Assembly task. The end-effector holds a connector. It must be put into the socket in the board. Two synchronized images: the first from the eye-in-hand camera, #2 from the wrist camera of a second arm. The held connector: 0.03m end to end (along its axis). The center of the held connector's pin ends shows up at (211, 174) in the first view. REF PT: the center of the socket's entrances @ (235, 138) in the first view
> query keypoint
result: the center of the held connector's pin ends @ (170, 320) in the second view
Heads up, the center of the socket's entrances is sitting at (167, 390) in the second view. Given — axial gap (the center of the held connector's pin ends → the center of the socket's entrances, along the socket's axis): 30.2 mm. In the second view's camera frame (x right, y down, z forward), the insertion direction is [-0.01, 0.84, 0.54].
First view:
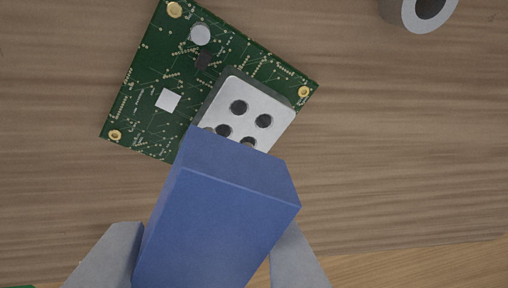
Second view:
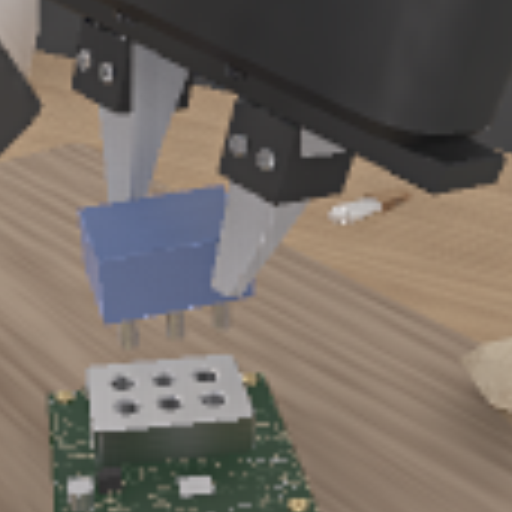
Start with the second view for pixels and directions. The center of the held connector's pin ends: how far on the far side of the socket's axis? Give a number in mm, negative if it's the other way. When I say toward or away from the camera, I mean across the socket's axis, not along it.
-12.6

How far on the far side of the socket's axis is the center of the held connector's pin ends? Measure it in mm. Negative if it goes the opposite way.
-12.6

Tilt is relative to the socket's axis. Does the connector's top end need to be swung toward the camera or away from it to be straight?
The top end needs to be swung away from the camera.

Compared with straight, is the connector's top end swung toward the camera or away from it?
The top end is swung toward the camera.

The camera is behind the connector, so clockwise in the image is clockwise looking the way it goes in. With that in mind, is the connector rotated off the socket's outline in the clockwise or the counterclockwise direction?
It's rotated off in the counterclockwise direction.

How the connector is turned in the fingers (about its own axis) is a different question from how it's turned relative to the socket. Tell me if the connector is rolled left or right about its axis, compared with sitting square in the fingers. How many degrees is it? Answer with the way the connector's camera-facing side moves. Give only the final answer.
27.1 deg left
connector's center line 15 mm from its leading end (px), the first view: (209, 207)
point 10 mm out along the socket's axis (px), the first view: (238, 152)
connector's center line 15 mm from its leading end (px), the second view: (166, 271)
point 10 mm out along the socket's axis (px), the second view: (166, 360)
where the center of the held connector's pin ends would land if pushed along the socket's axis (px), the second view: (172, 416)
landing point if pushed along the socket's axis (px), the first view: (209, 124)

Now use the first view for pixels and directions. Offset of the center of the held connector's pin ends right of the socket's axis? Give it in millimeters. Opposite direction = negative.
-10.0
